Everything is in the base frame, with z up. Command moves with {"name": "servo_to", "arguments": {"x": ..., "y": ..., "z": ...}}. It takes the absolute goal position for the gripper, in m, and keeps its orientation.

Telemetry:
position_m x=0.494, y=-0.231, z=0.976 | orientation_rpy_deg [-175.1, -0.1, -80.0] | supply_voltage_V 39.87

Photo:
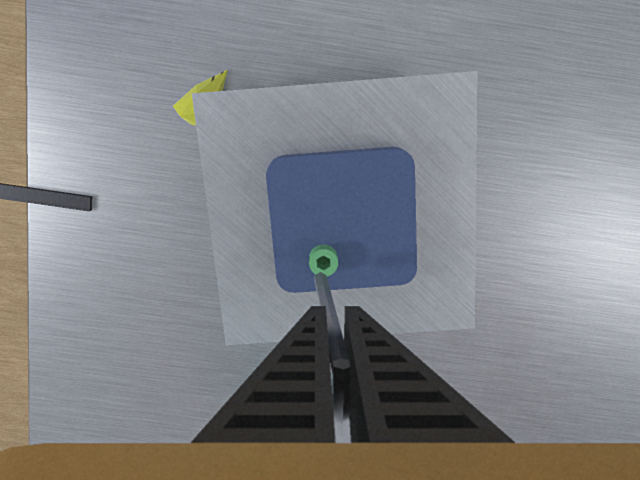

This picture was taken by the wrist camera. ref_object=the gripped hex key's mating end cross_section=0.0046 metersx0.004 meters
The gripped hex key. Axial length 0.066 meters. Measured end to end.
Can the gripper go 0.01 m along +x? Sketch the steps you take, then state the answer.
Now at x=0.494, y=-0.231, z=0.976
Move by x=0.010, y=0.000, z=0.000
x: 0.494 + 0.010 = 0.504
y: -0.231 + 0.000 = -0.231
z: 0.976 + 0.000 = 0.976
So: {"name": "servo_to", "arguments": {"x": 0.504, "y": -0.231, "z": 0.976}}
